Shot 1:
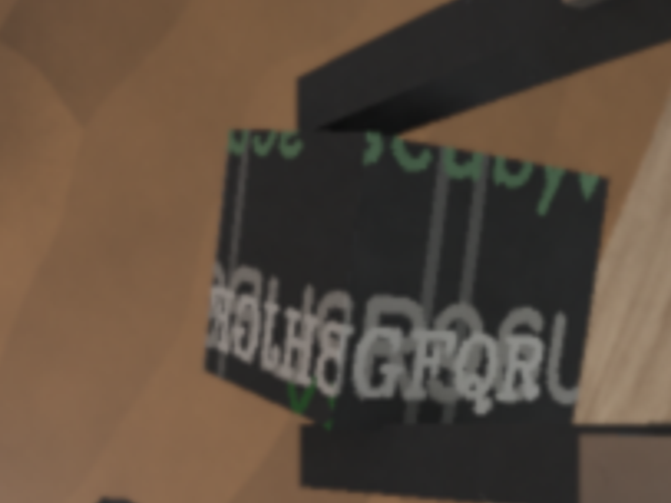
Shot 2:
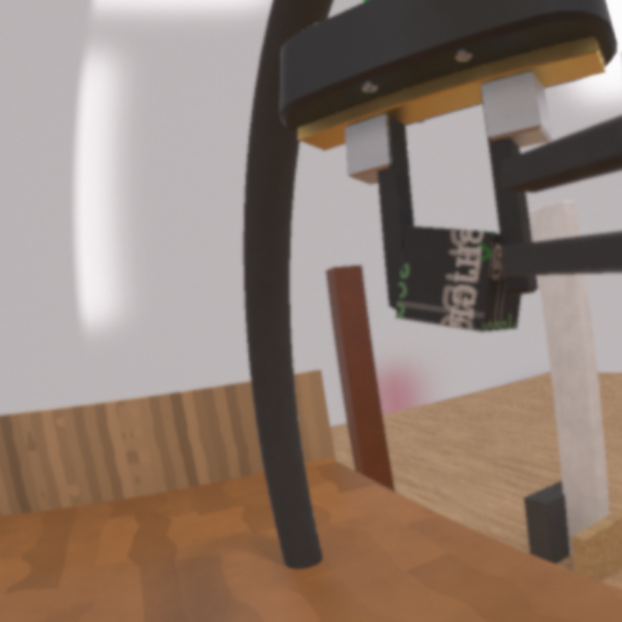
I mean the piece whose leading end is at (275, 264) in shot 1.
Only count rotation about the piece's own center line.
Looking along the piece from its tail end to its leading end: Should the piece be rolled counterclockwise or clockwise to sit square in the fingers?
clockwise
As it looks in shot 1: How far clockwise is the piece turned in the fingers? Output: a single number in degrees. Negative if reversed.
+14
